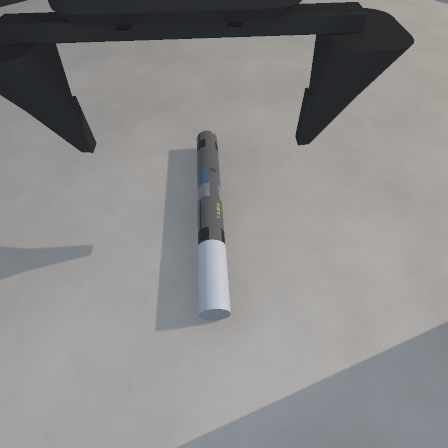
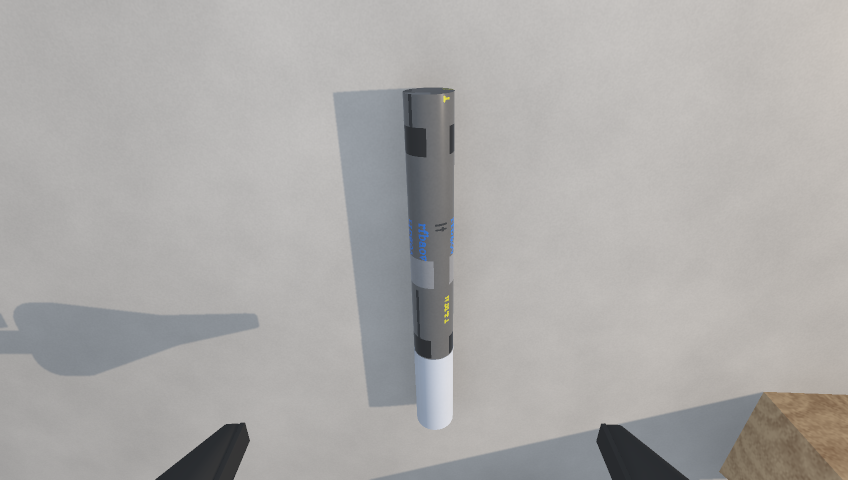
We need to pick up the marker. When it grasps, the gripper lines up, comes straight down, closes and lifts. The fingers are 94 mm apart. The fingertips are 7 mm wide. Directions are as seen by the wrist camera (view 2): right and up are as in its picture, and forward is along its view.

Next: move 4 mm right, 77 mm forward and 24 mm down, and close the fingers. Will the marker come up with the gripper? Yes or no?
Yes

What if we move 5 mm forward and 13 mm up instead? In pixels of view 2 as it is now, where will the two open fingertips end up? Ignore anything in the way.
[255, 377] and [590, 378]

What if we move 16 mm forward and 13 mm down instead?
[270, 450] and [576, 451]

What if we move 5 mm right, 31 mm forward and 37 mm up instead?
[300, 282] and [576, 283]

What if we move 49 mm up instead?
[248, 248] and [598, 249]

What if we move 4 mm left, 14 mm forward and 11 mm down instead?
[252, 445] and [564, 446]

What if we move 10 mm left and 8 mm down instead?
[212, 462] and [562, 462]

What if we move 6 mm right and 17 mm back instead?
[242, 465] and [655, 466]
